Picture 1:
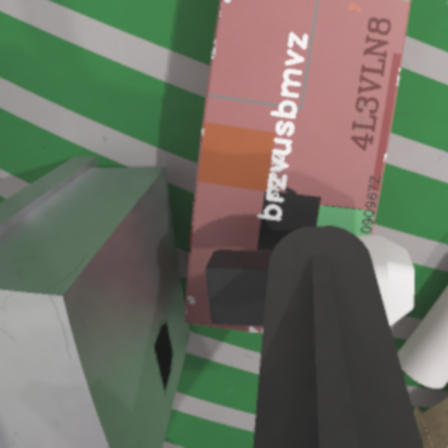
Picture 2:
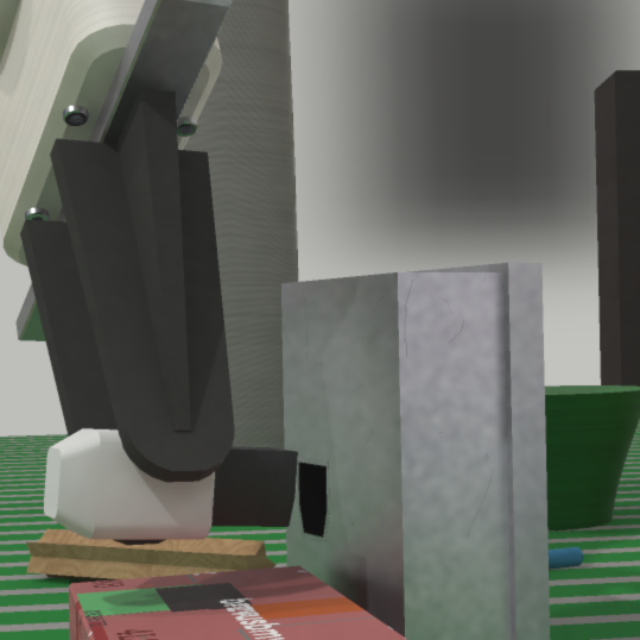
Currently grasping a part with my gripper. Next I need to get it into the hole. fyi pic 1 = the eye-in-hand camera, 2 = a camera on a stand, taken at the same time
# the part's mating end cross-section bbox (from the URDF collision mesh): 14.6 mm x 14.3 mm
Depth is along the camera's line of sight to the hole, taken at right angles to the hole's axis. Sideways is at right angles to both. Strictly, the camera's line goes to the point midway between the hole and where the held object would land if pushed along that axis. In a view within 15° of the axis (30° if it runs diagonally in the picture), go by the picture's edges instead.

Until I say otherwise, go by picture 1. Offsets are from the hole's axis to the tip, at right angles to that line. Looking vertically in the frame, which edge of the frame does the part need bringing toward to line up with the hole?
The bottom edge
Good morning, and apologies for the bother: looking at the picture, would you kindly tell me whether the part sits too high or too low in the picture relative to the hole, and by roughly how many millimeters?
Too high, by 18 mm
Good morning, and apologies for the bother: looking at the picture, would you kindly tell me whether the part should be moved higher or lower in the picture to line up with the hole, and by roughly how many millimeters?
Lower, by 18 mm
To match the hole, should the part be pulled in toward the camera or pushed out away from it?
Pushed out
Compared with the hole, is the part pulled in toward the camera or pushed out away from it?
Pulled in
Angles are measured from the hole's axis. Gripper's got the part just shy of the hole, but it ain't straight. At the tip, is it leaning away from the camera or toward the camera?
Away
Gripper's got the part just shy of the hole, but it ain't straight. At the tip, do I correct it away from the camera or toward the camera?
Toward
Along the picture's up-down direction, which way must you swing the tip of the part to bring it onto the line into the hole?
Downward
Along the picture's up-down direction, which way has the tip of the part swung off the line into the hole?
Upward
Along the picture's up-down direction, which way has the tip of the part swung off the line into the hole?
Upward
